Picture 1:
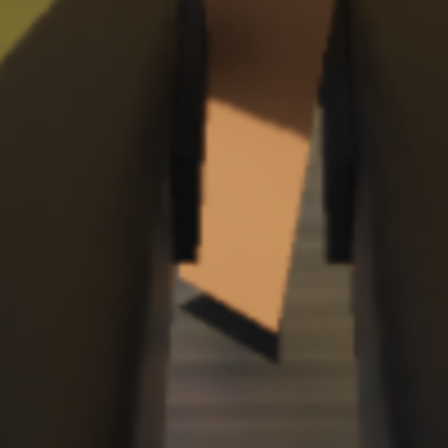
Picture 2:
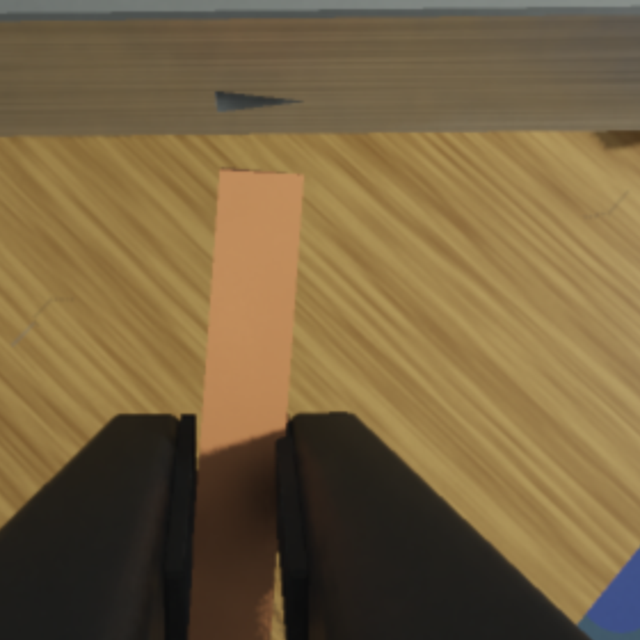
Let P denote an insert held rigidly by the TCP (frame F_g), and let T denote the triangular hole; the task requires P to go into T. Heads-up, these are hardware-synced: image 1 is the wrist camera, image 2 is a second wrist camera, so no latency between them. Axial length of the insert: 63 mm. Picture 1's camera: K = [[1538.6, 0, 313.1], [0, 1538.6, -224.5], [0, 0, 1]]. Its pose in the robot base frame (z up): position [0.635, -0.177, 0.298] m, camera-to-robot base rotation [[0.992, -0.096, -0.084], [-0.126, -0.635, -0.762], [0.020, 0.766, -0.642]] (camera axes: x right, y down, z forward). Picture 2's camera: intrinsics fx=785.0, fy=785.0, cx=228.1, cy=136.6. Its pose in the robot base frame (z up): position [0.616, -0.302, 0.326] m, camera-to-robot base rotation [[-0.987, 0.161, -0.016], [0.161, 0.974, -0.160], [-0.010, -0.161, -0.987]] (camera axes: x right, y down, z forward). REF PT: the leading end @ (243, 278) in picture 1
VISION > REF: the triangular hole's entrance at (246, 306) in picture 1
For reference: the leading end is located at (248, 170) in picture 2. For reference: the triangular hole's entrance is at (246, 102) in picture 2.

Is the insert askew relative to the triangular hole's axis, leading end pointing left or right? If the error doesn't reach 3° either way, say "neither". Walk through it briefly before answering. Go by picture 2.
Leading end at (248, 170)
30 mm back along its center line: (228, 453)
If it were straight, that would be at (252, 468)
The difference has a component of 24.3 px left
At about 9.71 px/mm, that's 24.3 / 9.71 = 2.5 mm
Its tail end leans asin(2.5 / 30) = 5° that way, so its leading end points right
So: right
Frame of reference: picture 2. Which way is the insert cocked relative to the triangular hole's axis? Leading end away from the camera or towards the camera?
towards
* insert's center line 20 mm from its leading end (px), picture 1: (262, 148)
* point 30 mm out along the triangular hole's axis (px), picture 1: (243, 164)
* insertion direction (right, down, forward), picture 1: [-0.03, 0.64, 0.77]
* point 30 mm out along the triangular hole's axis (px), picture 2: (249, 390)
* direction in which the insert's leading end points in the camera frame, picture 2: [0.07, -1.00, 0.01]
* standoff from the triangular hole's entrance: 7.5 mm
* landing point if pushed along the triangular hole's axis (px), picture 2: (247, 101)
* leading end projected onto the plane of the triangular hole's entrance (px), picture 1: (244, 309)
